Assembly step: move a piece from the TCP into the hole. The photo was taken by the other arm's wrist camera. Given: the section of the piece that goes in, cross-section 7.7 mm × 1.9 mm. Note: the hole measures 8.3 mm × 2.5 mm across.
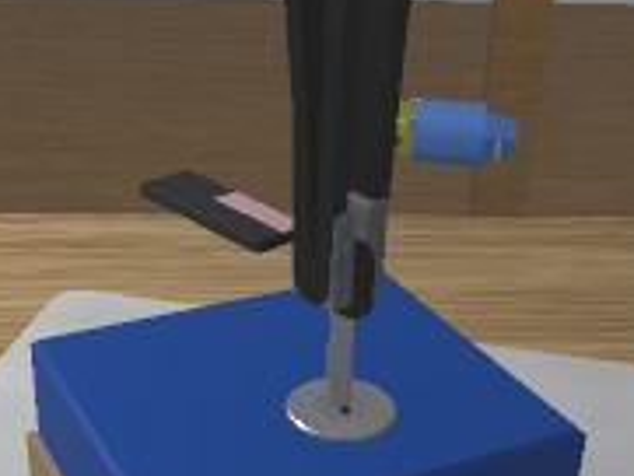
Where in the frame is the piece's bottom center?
(337, 407)
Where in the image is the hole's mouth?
(340, 405)
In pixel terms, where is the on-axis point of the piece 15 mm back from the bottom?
(338, 352)
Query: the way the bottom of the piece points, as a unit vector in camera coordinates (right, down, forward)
[-0.01, 0.91, 0.42]
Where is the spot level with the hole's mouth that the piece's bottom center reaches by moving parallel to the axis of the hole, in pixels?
(337, 408)
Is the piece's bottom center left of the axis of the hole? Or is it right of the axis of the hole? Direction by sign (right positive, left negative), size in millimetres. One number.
-0.8
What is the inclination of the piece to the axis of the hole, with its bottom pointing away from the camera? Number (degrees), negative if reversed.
-5
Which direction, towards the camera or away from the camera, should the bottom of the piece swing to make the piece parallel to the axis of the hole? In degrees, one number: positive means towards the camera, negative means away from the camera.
-5
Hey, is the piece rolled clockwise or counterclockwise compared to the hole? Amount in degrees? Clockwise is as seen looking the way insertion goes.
Can't tell exactly from this view: somewhere between 9° counterclockwise and 59° counterclockwise. I'd look again from closer, or from another side.
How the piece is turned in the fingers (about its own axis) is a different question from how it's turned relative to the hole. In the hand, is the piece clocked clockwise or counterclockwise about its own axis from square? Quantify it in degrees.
Unclear from this view: somewhere between 15° clockwise and 34° counterclockwise. A closer look or another angle would help.
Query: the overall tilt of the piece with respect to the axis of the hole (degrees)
6
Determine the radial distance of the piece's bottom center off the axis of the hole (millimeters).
1.9
